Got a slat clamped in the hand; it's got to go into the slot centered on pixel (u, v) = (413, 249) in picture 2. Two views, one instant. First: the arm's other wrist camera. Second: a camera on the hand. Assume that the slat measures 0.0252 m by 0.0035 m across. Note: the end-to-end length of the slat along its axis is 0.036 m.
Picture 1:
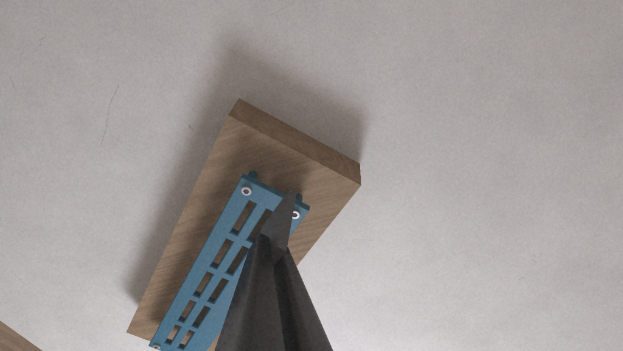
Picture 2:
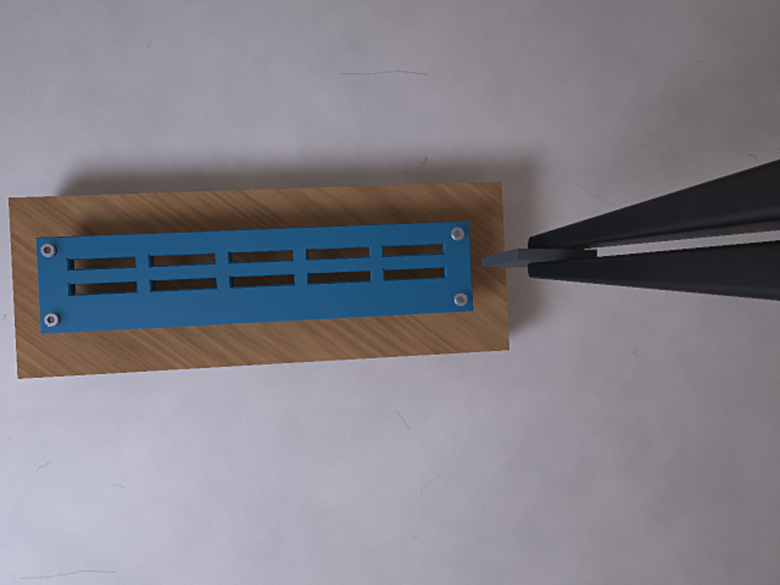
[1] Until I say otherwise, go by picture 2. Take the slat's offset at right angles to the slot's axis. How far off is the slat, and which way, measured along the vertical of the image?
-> 7 mm toward the bottom

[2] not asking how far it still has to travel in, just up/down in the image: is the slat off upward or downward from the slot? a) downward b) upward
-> a

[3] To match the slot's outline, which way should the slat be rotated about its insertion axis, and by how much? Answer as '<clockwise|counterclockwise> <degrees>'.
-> counterclockwise 3

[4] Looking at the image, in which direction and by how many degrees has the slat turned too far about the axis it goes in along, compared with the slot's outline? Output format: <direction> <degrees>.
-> clockwise 3

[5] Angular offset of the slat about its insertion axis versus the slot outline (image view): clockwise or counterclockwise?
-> clockwise

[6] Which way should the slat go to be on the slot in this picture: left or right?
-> left

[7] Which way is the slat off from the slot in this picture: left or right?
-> right

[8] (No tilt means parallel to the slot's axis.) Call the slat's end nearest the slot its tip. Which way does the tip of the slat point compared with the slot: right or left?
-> Left

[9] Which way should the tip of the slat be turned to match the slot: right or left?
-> Right

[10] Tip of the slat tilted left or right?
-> Left
